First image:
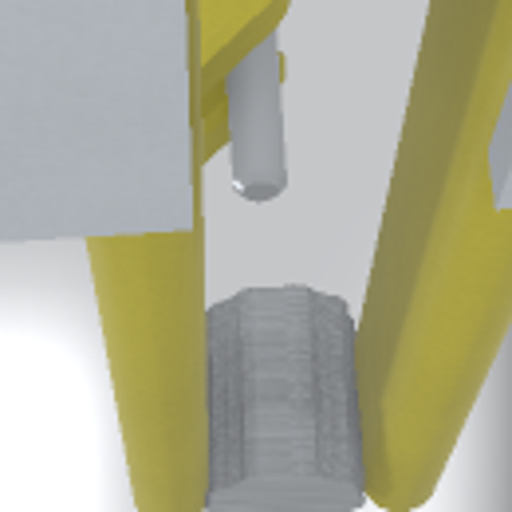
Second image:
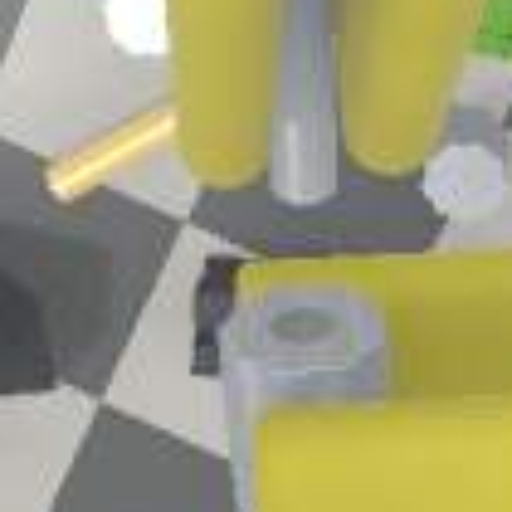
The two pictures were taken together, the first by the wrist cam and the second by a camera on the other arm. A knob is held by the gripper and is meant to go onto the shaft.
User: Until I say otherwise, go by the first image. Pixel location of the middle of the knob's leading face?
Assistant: (277, 319)

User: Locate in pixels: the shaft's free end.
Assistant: (260, 192)

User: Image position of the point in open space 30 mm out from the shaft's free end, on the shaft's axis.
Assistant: (275, 435)

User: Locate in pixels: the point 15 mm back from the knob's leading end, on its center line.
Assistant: (282, 442)

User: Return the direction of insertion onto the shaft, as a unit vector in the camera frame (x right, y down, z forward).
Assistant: [-0.04, -0.95, 0.31]

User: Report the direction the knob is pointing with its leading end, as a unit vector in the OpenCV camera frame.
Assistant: [-0.02, -0.94, 0.34]

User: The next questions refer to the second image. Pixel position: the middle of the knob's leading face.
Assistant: (302, 325)

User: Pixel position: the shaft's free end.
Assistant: (304, 195)

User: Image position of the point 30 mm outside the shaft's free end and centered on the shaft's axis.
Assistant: (315, 443)

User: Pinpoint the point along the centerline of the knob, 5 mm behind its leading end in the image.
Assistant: (306, 366)

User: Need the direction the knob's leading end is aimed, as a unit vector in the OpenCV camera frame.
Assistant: [-0.12, -0.88, -0.47]

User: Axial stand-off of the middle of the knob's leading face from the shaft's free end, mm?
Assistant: 15.8 mm

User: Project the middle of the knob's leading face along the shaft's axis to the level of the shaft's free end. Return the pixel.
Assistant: (296, 190)

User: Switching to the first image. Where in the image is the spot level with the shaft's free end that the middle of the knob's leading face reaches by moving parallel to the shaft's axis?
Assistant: (269, 195)

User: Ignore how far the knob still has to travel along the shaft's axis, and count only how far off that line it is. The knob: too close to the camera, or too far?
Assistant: Too far

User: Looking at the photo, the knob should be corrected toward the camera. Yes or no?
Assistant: Yes

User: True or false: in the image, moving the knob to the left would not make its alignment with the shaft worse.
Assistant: True
